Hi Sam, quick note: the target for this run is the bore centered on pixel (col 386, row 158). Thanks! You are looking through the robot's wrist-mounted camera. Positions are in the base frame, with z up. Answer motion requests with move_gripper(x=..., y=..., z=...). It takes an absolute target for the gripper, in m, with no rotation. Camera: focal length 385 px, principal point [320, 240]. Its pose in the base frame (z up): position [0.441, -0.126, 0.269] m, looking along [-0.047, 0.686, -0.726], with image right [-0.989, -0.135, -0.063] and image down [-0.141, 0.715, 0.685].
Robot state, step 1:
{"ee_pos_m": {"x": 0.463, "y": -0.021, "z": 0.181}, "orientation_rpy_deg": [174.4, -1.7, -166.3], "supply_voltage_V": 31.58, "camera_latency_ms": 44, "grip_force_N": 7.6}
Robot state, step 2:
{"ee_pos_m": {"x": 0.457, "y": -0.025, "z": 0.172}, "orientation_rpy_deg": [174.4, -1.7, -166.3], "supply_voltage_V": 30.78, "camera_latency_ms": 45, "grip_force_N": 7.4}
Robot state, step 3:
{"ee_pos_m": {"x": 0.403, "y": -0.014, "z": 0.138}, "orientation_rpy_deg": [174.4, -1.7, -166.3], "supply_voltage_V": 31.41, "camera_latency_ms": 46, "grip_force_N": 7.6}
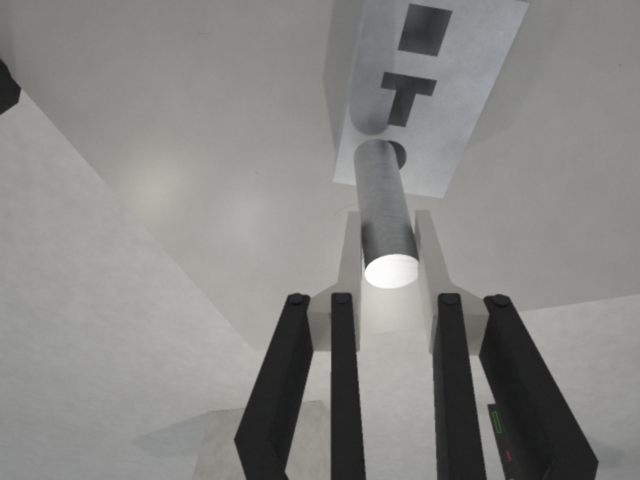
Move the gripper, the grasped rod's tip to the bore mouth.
move_gripper(x=0.393, y=-0.007, z=0.125)
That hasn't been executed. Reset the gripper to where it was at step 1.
move_gripper(x=0.463, y=-0.021, z=0.181)
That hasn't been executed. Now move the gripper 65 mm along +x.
move_gripper(x=0.468, y=-0.014, z=0.138)
